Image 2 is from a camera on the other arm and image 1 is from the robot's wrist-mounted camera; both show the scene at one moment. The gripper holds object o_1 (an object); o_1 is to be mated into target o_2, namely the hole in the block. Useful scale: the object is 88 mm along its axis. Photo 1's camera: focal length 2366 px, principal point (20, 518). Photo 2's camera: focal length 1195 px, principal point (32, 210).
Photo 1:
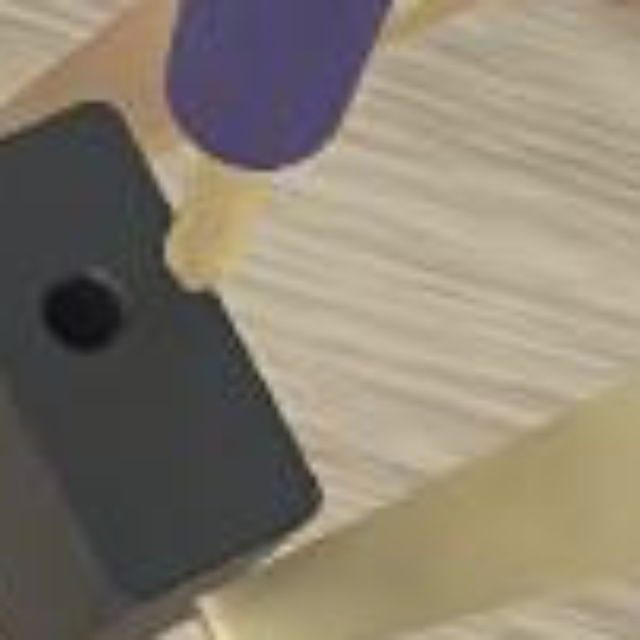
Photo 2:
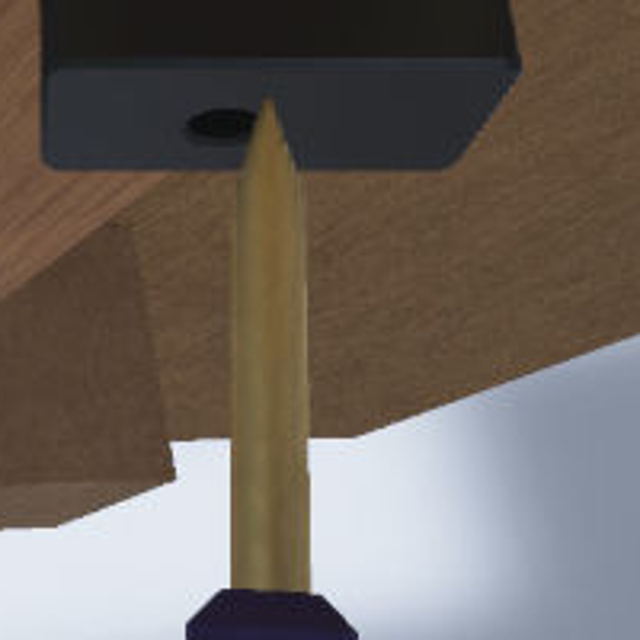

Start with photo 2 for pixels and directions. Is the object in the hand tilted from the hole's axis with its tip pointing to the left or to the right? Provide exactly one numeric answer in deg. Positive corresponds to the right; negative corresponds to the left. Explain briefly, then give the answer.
Tip at (267, 101)
30 mm back along its center line: (270, 566)
If it were straight, that would be at (310, 562)
The difference has a component of 39.5 px to the left
At about 17.59 px/mm, that's 39.5 / 17.59 = 2.2 mm
Its back end leans asin(2.2 / 30) = 4° that way, so its tip points to the right
Answer: 4
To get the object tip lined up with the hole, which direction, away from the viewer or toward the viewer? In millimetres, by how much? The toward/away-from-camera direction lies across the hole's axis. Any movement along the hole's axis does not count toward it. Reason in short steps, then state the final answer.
Photo 2: tip at (267, 101), hole at (223, 128)
Photo 1: tip at (191, 287), hole at (85, 310)
Let g be the gap along the axis, d the offset away from photo 2's camera, and s the offset to the right in photo 2
s ≈ 3.2 mm
In photo 2 it looks -1.6 mm out along the axis: 0.88 g + 0.47 d - 0.01 s = -1.6
In photo 1 it looks 4.8 mm out along the axis: 0.35 g - 0.86 d - 0.36 s = 4.8
Solving: g = 1.6 mm, d = -6.3 mm
Answer: 6.3 mm away
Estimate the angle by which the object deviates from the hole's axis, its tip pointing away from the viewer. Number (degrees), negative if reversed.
-5
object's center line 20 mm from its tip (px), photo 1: (227, 176)
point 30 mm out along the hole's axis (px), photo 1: (181, 141)
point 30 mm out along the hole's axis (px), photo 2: (254, 552)
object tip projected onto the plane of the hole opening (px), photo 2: (265, 81)
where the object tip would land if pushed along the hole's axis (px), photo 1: (186, 294)
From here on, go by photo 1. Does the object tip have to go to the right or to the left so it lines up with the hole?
left
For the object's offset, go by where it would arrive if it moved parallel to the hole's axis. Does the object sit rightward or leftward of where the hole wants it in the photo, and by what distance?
Rightward, 6.9 mm
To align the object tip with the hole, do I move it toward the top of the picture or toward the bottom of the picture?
down
